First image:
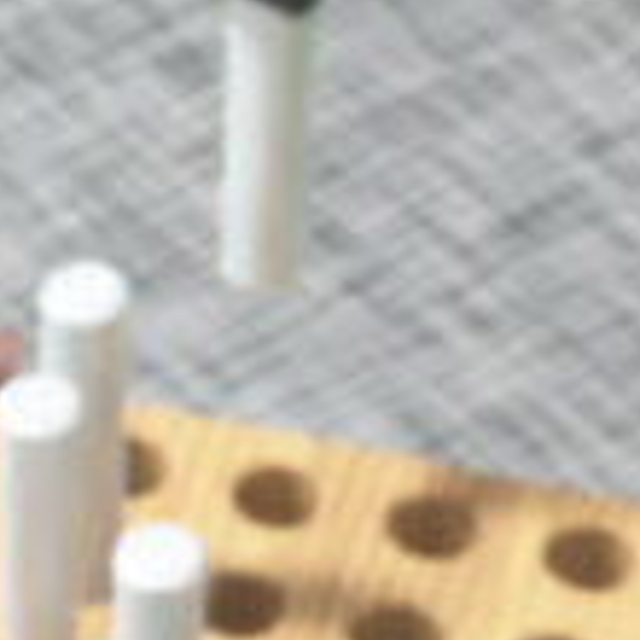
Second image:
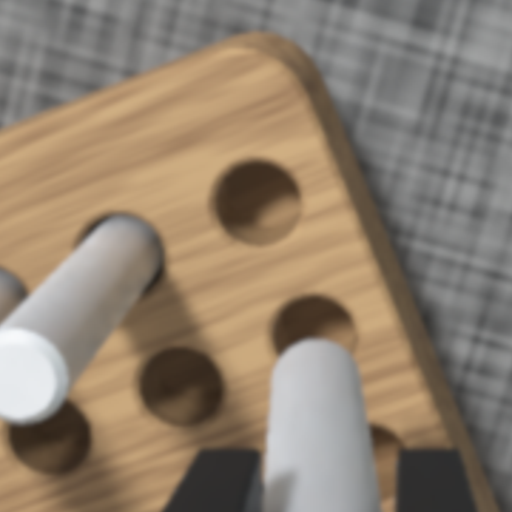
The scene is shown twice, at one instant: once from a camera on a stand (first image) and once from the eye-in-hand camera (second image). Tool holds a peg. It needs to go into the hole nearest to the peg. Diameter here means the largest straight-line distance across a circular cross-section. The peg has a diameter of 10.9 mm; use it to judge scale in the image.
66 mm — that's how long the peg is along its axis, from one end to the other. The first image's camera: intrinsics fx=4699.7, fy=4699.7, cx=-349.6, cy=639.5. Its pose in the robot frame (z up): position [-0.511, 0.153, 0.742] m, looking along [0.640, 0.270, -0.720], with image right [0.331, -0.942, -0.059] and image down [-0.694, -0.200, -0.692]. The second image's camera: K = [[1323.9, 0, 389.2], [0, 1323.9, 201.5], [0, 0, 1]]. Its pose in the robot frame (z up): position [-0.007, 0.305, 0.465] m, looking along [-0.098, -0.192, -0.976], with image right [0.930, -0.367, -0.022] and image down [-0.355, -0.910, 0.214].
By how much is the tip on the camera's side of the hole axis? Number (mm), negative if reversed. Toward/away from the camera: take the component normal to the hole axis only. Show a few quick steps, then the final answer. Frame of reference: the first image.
The first image: tip at [262, 275], hole at [278, 493]
The second image: tip at [316, 380], hole at [314, 339]
Let g be the gap along the axis, d the offset away from the first image's camera, and s the offset to the right in the first image
s ≈ -3.7 mm
In the first image it looks 29.6 mm out along the axis: 0.71 g + 0.7 d = 29.6
In the second image it looks 4.8 mm out along the axis: 0.32 g - 0.7 d + 0.64 s = 4.8
Solving: g = 35.7 mm, d = 6.1 mm
Final answer: -6.1
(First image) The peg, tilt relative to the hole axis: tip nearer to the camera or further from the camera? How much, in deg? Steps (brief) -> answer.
Tip at [262, 275]
30 mm back along its center line: [270, 89]
If it were straight, that would be at [270, 104]
The difference has a component of 15.9 px further from the camera
At about 4.87 px/mm, that's 15.9 / 4.87 = 3.3 mm
Its back end leans asin(3.3 / 30) = 6° that way, so its tip points nearer to the camera
Final answer: nearer, 6 degrees
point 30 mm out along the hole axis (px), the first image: [286, 336]
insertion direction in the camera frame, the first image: [0.06, 0.69, 0.72]
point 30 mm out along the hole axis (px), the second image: [296, 412]
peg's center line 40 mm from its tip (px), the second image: [321, 501]
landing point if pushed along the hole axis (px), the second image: [334, 298]
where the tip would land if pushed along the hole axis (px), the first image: [253, 462]
